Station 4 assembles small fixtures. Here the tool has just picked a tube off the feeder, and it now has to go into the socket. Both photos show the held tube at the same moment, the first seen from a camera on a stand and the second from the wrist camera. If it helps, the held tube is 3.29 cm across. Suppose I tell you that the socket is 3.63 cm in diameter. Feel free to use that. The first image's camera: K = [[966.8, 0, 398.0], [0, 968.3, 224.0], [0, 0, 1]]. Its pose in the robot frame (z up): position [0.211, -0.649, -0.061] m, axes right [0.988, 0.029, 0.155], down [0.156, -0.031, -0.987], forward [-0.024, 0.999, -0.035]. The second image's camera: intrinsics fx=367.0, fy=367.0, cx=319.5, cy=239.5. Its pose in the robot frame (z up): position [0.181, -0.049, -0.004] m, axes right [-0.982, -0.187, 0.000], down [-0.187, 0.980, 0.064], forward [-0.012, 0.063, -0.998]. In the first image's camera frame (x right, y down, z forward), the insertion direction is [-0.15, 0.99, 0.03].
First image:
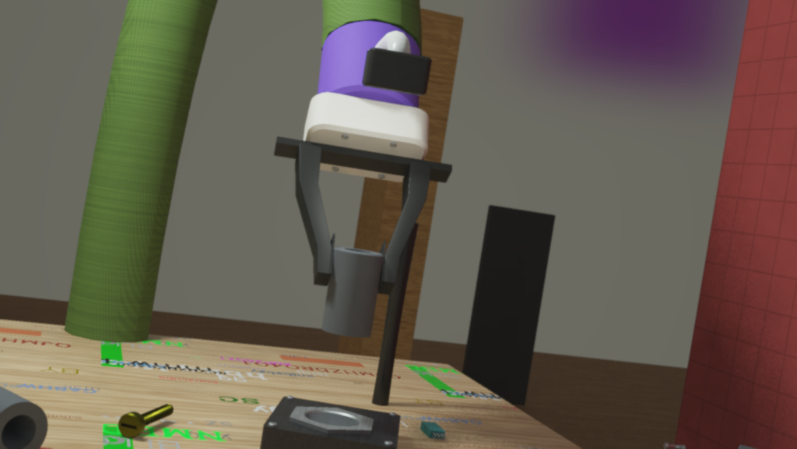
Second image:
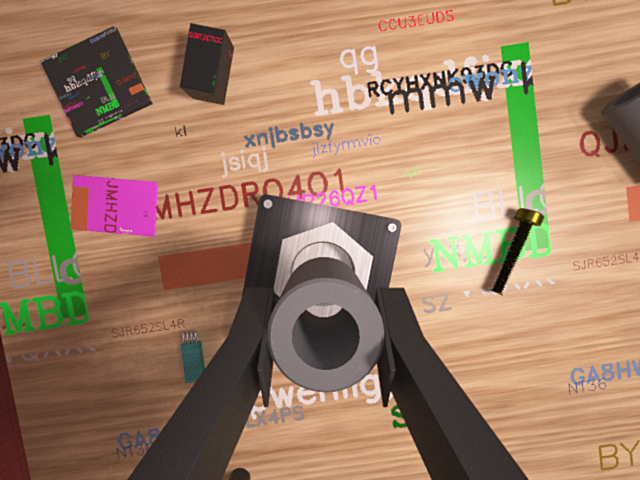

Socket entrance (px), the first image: [332, 418]
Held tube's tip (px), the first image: [346, 332]
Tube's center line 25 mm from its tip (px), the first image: [351, 294]
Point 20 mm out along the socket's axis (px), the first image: [337, 388]
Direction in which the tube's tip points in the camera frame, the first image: [-0.15, 0.99, 0.03]
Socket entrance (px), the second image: [322, 274]
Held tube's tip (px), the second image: [323, 295]
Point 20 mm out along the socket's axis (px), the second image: [323, 279]
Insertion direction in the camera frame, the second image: [0.00, -0.06, 1.00]
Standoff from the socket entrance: 57 mm
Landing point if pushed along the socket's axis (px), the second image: [322, 274]
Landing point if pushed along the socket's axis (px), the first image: [332, 418]
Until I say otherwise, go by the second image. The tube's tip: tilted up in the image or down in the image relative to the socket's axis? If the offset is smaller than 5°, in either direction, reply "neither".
neither
